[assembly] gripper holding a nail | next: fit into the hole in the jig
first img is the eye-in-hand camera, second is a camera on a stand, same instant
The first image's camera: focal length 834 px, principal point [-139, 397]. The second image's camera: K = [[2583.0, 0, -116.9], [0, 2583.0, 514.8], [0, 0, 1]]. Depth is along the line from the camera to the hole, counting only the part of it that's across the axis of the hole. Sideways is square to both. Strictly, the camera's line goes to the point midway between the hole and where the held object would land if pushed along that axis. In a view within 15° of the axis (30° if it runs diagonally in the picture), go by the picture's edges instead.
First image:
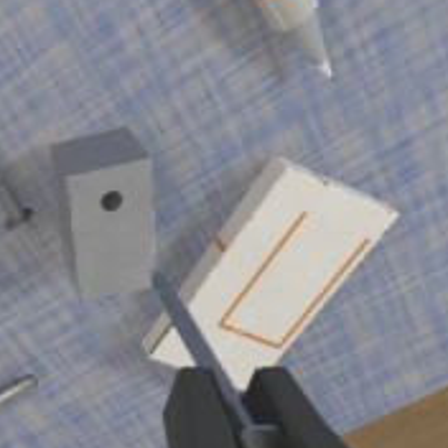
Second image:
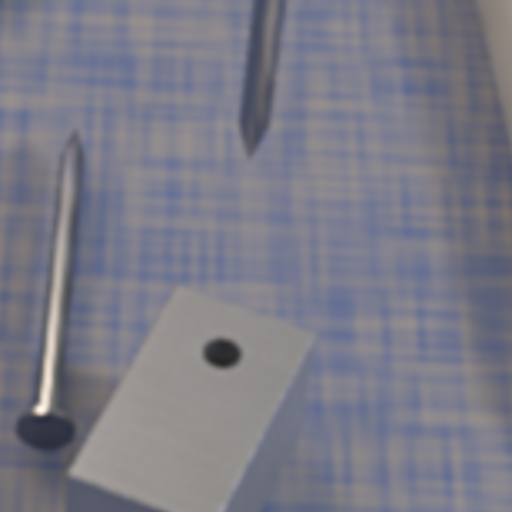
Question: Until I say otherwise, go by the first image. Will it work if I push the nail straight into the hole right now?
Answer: Yes. It's lined up and straight, so slide it straight in.
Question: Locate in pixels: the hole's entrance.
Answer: [111, 201]
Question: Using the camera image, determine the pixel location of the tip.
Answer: [153, 269]
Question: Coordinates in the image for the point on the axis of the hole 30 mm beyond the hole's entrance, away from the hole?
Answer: [139, 248]
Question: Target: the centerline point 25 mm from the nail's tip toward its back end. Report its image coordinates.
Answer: [183, 322]
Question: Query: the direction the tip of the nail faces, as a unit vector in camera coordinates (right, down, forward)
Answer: [0.00, -0.60, 0.80]
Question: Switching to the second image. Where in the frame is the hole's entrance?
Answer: [222, 353]
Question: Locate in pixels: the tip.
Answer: [249, 157]
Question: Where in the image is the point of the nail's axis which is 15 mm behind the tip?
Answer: [259, 80]
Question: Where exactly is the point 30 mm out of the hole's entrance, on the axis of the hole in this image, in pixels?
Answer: [239, 221]
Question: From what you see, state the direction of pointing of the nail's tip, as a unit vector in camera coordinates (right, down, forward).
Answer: [0.02, 0.60, 0.80]
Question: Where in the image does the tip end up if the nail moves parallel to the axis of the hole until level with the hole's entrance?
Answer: [224, 351]
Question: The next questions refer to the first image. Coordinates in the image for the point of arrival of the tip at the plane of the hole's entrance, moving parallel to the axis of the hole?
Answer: [112, 199]
